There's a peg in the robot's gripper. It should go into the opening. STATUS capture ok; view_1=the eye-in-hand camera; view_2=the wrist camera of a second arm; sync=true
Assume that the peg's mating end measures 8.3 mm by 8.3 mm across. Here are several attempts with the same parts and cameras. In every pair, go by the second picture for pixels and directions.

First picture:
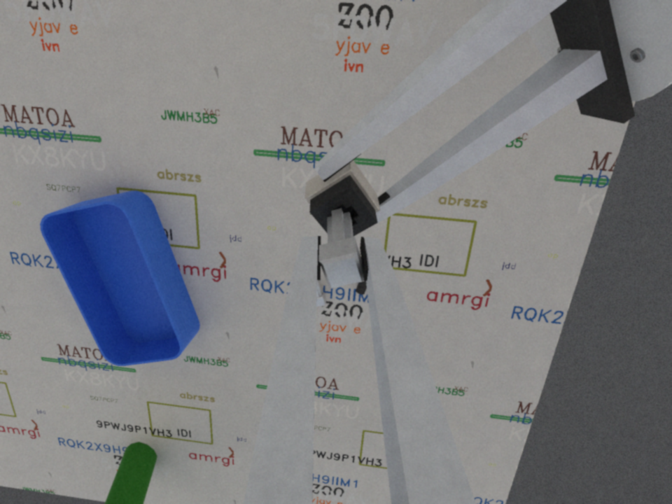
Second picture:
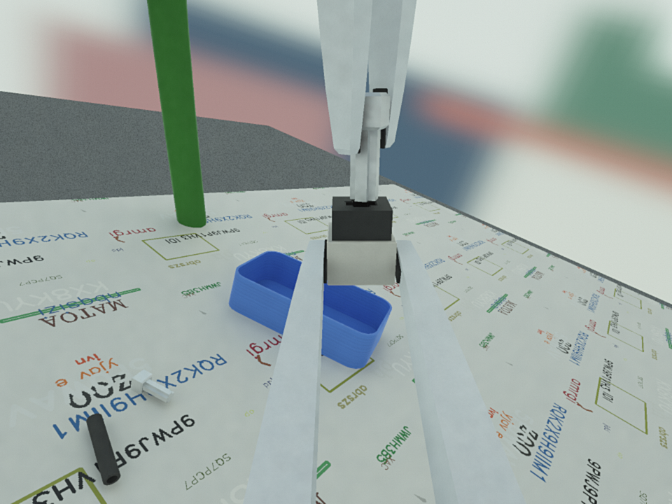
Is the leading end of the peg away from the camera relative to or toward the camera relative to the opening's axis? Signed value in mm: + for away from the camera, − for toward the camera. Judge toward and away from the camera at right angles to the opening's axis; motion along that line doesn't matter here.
1
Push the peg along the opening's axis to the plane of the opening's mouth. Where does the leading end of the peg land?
(363, 202)

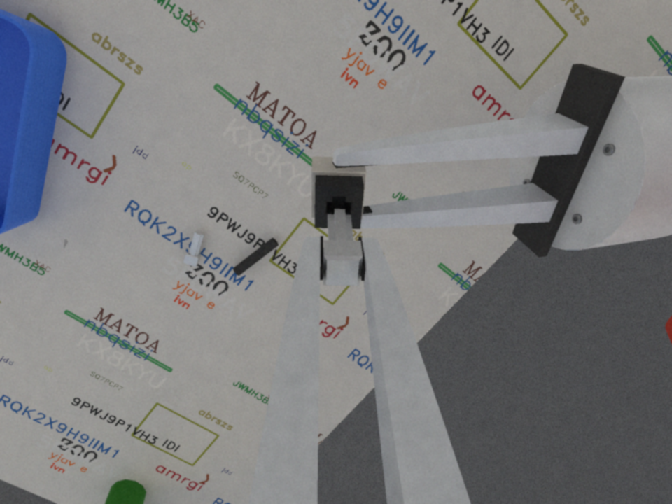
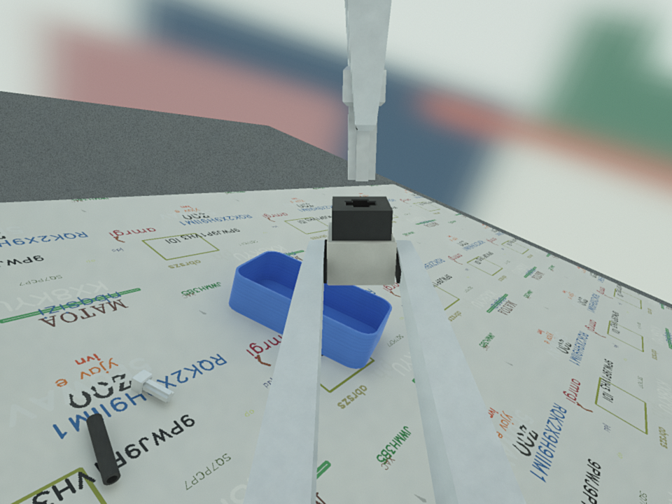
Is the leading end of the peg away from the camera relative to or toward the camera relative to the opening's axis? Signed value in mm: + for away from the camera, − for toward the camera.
0
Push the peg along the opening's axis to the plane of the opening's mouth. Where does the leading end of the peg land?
(360, 203)
